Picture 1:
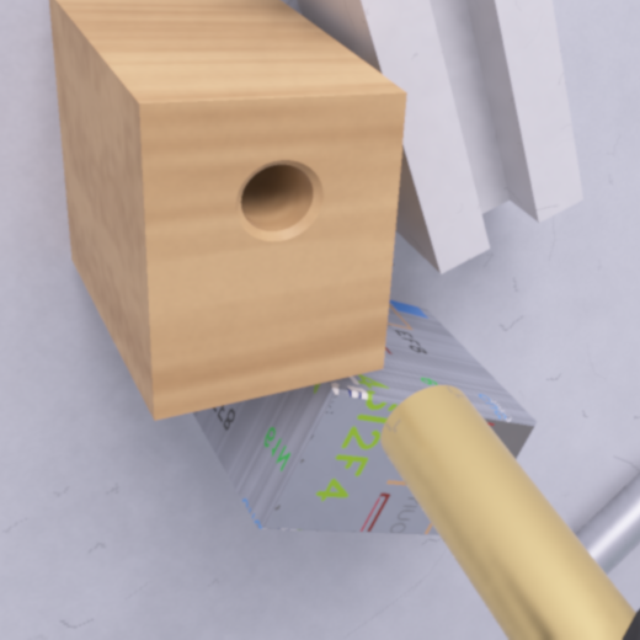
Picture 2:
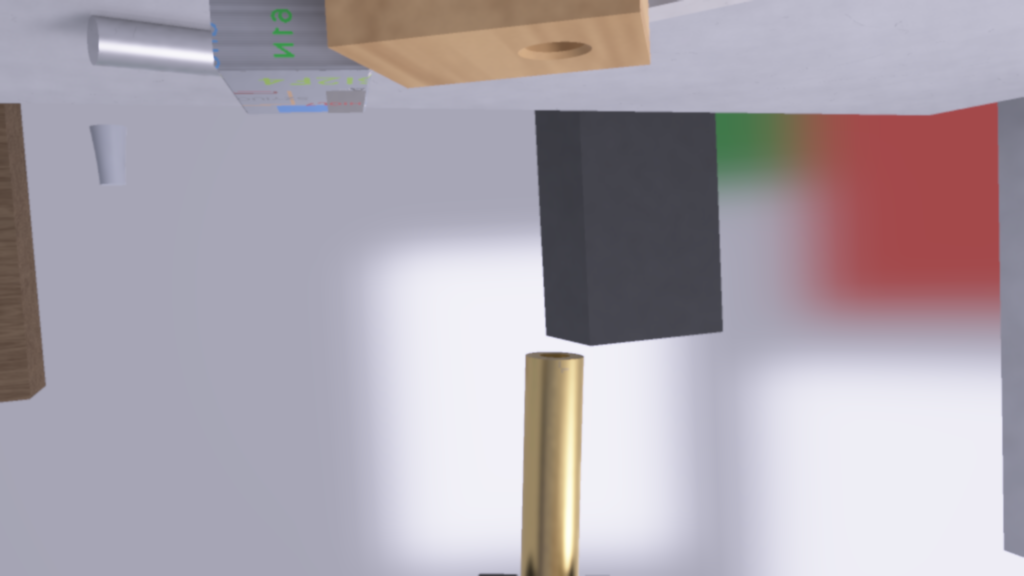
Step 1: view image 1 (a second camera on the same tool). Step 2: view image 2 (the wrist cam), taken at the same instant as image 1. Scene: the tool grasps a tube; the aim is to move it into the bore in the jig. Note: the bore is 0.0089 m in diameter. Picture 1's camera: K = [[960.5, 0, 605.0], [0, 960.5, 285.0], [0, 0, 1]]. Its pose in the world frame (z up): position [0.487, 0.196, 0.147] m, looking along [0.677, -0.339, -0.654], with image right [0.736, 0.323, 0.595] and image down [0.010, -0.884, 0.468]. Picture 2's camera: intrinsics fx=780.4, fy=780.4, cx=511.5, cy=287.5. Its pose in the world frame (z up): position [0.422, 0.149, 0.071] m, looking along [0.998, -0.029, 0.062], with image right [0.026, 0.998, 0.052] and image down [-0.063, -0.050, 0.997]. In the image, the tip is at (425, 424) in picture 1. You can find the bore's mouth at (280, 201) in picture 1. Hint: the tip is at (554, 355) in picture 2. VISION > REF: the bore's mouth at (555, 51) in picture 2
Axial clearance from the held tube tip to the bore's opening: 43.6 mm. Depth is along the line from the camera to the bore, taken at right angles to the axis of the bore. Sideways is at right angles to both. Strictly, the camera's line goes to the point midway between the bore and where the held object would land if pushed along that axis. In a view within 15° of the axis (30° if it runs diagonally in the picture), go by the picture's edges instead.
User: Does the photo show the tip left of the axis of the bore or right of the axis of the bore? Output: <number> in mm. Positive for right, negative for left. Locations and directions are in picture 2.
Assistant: -2.2
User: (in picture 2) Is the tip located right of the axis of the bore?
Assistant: No
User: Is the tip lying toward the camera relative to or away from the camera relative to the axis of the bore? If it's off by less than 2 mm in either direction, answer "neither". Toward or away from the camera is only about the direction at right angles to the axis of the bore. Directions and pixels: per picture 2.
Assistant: Toward
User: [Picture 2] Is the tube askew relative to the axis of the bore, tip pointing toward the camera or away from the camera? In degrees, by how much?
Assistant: 0 degrees
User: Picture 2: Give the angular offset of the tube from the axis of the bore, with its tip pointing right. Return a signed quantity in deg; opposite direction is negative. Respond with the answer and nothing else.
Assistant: 4
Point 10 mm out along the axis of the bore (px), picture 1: (313, 237)
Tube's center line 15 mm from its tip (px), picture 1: (511, 542)
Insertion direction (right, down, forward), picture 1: [-0.59, -0.47, 0.65]
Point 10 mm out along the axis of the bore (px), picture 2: (558, 121)
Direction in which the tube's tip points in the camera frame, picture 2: [0.02, -1.00, -0.06]
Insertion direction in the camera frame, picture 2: [-0.05, -1.00, -0.06]
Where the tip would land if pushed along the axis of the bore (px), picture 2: (539, 46)
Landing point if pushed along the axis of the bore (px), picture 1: (252, 217)
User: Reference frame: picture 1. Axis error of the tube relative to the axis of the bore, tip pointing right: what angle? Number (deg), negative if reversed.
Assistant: 3
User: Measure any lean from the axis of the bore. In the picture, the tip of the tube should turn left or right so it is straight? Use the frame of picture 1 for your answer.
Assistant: left
